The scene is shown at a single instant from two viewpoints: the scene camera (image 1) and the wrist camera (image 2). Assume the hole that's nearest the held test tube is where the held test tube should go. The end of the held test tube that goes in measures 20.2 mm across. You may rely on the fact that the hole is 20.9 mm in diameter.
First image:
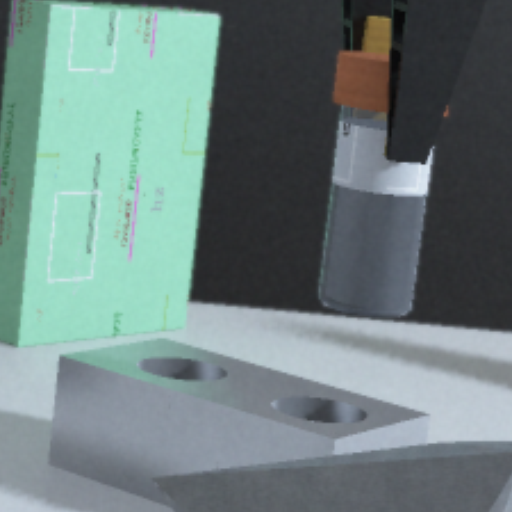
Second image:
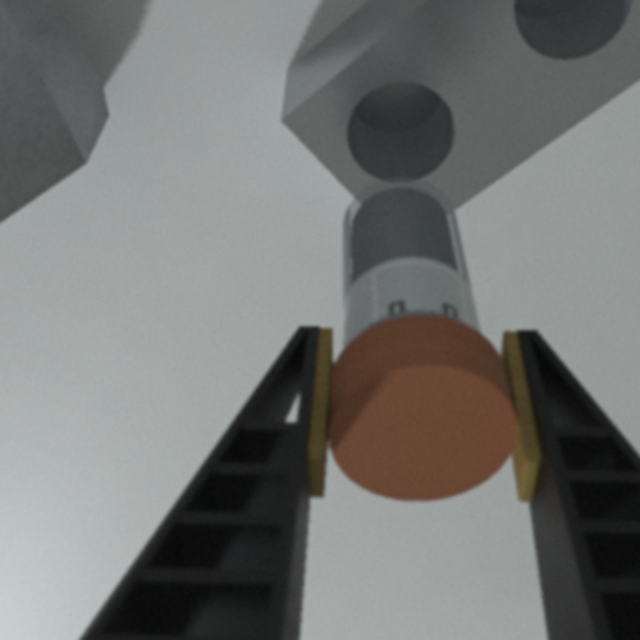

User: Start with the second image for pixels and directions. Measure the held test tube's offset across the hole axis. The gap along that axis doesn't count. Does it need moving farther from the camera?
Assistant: No.
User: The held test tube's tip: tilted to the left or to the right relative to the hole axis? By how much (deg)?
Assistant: 0°
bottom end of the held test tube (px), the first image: [363, 307]
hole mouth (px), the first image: [319, 409]
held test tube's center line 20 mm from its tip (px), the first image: [375, 215]
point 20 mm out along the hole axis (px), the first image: [331, 319]
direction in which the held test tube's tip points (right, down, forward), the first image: [-0.12, 0.98, 0.18]
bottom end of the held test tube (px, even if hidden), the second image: [399, 225]
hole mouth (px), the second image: [401, 134]
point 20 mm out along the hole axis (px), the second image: [407, 183]
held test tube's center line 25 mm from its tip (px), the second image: [408, 308]
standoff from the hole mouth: 23.6 mm
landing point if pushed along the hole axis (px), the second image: [392, 164]
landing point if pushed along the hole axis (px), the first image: [350, 413]
